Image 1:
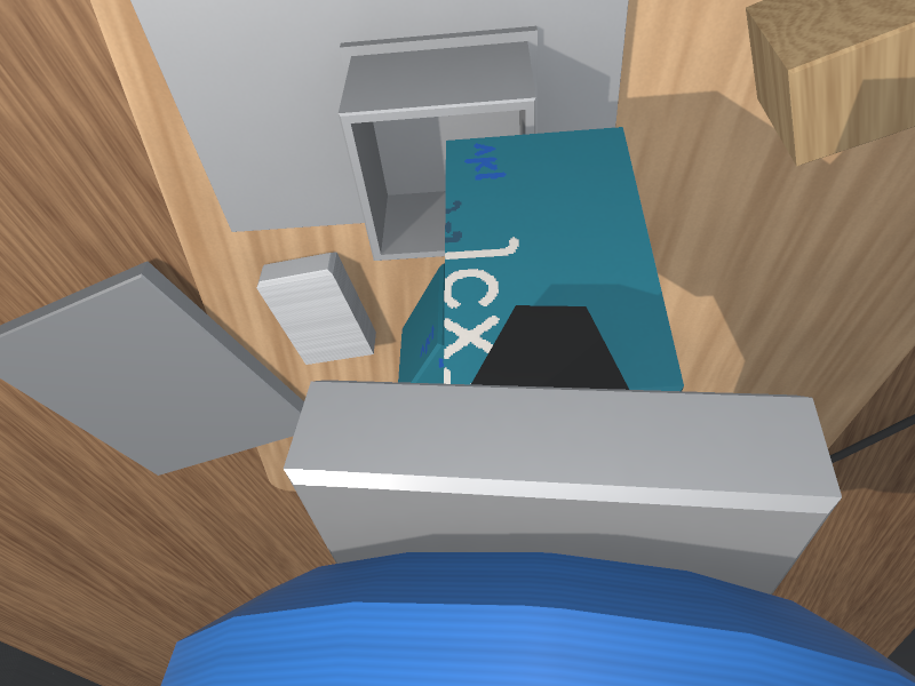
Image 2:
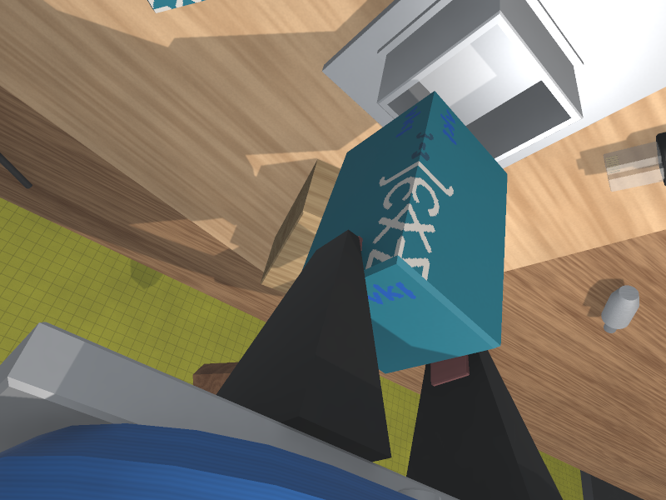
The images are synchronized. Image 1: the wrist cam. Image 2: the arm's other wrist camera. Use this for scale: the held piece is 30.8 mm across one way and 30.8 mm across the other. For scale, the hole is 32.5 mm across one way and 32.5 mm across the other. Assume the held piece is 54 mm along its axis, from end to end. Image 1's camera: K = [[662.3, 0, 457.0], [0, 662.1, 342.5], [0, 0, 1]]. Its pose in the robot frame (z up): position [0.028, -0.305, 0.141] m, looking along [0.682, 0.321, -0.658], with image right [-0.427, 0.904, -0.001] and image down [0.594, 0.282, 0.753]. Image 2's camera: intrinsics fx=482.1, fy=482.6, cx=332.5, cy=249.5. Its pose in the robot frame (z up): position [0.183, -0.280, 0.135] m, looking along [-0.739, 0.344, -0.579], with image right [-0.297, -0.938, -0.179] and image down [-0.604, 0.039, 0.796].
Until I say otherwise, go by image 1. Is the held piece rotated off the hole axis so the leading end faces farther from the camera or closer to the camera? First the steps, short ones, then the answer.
If it were straight, the held piece would be seen about 37° from end-on
It's seen about 43° from end-on
Its tail end leans 43 - 37 = 6° farther from the camera, so its leading end points closer to the camera
So: closer
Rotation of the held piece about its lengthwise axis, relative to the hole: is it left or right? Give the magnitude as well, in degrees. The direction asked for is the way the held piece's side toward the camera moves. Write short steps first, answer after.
Across its leading end, its midline runs from (458, 201) to (608, 191)
Matched to the hole, that would run from (458, 201) to (608, 191)
So it's rolled about 0°
So: 0°
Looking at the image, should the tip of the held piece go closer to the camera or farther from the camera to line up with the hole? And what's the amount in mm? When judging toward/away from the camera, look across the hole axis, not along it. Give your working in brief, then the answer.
Image 1: leading end at (532, 196), hole at (445, 189)
Image 2: leading end at (425, 160), hole at (476, 111)
Let g be the gap along the axis, d the offset away from image 1's camera, and s the offset to the right in image 1
s ≈ 17.2 mm
In image 1 it looks 0.9 mm out along the axis: 0.59 g + 0.81 d - 0.09 s = 0.9
In image 2 it looks 12.1 mm out along the axis: 0.61 g - 0.66 d + 0.45 s = 12.1
Solving: g = 5.8 mm, d = -1.2 mm
So: farther, 1.2 mm
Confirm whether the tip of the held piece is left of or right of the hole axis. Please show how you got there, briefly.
Leading end at (532, 196), hole at (445, 189)
Gap along the axis ≈ 5.9 mm
Pushed straight in, it lands at (530, 178)
Its miss has a component of 85.2 px right
Scale that way ≈ 4.96 px/mm
Offset = 85.2 / 4.96 = 17.2 mm
So: right
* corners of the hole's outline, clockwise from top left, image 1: (350, 123), (525, 109), (526, 245), (380, 254)
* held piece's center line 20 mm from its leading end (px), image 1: (540, 274)
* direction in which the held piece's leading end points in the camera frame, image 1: [0.00, -0.82, 0.58]
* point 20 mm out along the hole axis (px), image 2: (476, 165)
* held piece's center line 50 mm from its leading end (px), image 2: (393, 310)
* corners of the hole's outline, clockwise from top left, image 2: (387, 104), (497, 23), (571, 118), (461, 175)
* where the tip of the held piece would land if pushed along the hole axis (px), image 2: (426, 146)
